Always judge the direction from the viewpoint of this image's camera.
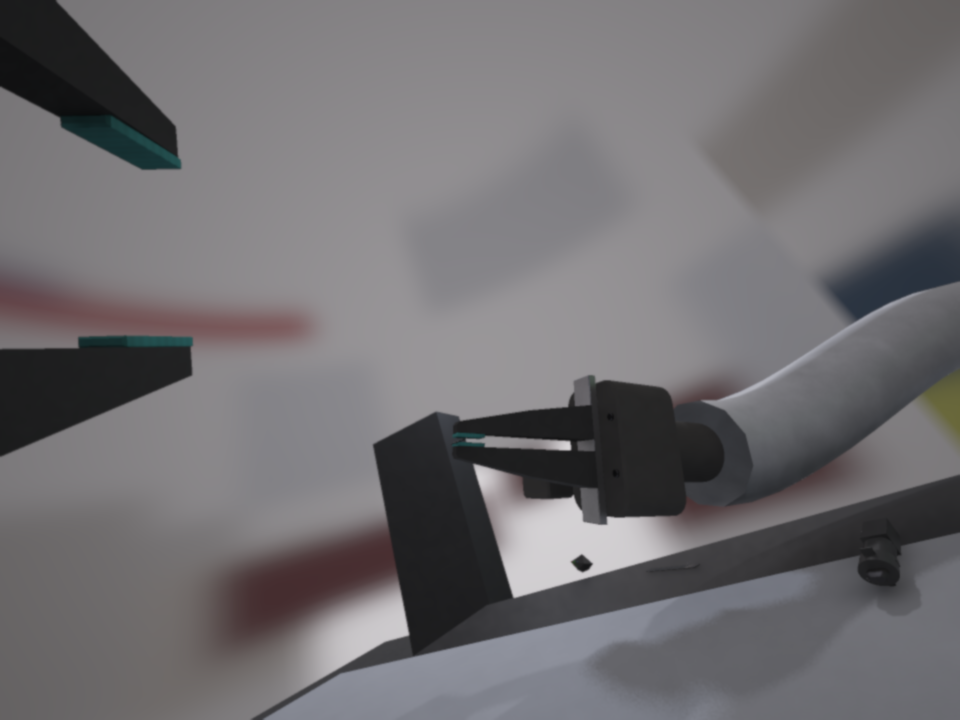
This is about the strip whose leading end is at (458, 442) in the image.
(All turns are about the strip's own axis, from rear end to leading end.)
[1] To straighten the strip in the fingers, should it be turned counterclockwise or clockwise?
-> clockwise

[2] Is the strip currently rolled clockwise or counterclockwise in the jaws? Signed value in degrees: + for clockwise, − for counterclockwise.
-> -19
